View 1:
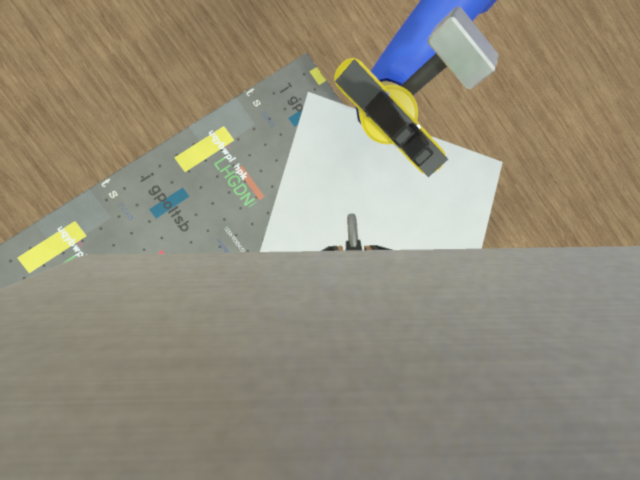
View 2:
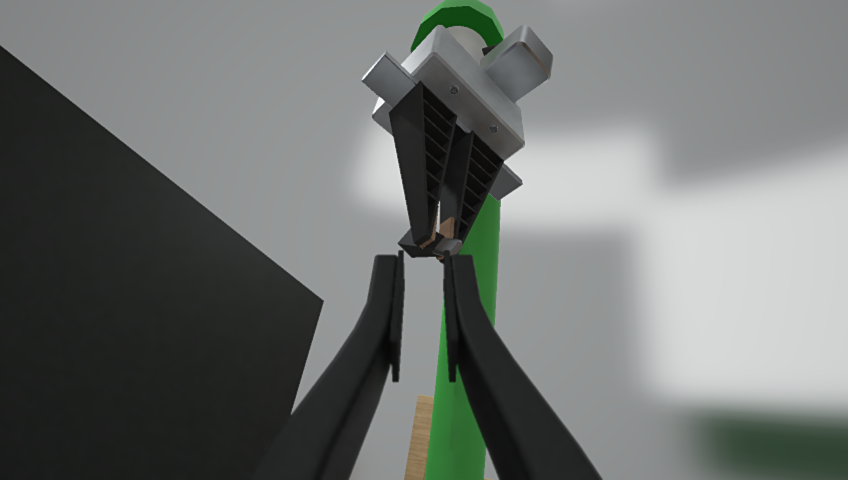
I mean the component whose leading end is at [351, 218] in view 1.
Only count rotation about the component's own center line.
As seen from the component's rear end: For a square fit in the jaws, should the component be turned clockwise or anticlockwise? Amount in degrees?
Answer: clockwise, 9 deg

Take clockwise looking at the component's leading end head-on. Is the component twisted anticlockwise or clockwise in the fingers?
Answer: clockwise

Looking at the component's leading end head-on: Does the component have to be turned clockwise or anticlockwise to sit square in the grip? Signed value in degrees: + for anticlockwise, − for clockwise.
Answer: 9

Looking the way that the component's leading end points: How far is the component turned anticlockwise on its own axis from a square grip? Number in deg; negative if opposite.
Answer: 9

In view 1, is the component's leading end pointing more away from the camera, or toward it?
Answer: away
